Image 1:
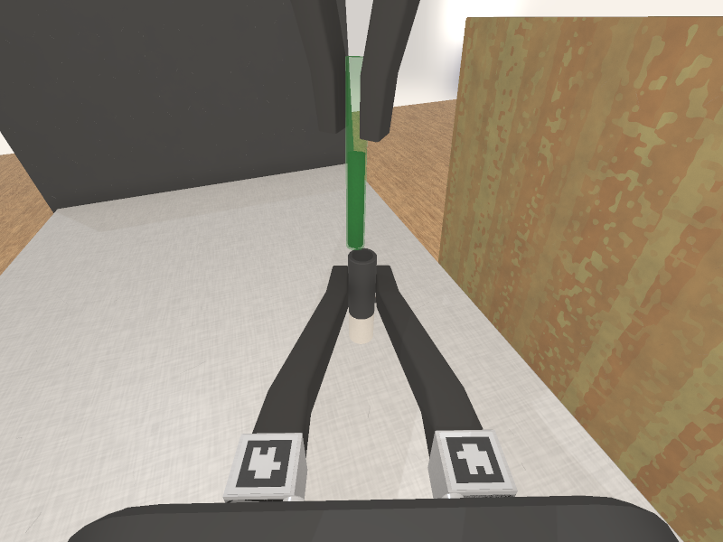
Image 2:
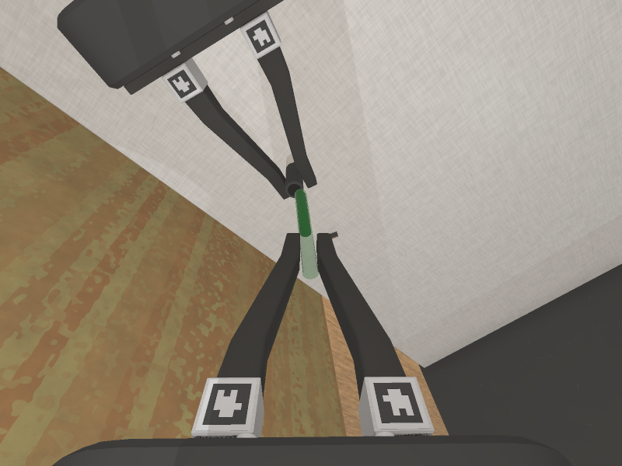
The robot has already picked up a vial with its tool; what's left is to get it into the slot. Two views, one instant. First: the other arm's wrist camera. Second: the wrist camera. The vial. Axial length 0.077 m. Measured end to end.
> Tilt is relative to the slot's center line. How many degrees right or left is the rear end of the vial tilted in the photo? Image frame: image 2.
3° right.

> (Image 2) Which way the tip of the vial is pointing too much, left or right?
It points too much to the left.

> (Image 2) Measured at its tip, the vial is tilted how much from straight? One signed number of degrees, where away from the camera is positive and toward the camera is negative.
-7°

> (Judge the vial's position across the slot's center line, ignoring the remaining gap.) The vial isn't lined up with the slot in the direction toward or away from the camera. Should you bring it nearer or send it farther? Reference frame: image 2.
Nearer

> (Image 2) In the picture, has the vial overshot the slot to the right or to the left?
It has overshot to the right.

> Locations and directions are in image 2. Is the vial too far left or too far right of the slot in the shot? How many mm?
Right, 4.4 mm

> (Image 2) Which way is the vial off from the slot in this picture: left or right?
right
